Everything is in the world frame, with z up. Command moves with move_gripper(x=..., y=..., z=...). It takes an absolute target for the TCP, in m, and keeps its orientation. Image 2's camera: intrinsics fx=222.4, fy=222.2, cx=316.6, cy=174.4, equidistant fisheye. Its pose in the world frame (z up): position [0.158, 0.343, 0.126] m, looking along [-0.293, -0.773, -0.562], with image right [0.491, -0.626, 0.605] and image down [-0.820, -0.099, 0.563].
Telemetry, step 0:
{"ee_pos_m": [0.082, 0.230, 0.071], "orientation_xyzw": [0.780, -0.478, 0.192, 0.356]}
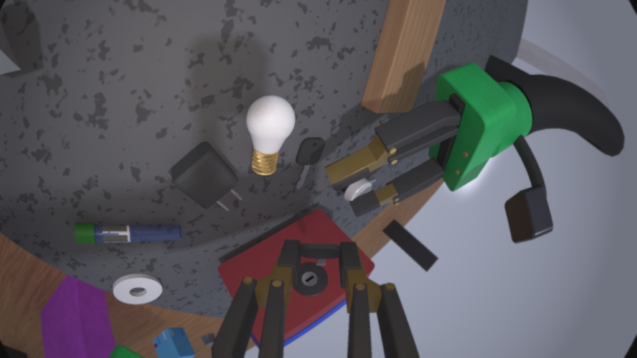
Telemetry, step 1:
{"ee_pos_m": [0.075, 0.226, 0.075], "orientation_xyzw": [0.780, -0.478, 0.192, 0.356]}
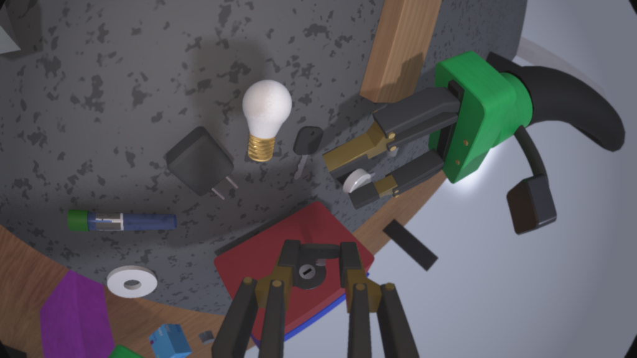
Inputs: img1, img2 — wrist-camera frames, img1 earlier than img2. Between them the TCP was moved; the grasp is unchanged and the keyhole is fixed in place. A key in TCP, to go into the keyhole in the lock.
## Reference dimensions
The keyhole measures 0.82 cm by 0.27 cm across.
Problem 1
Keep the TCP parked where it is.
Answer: move_gripper(x=0.075, y=0.226, z=0.075)

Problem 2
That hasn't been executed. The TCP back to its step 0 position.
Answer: move_gripper(x=0.082, y=0.230, z=0.071)

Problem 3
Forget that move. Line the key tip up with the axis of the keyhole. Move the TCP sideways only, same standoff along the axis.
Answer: move_gripper(x=0.069, y=0.234, z=0.070)

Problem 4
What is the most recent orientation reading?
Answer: [0.780, -0.478, 0.192, 0.356]
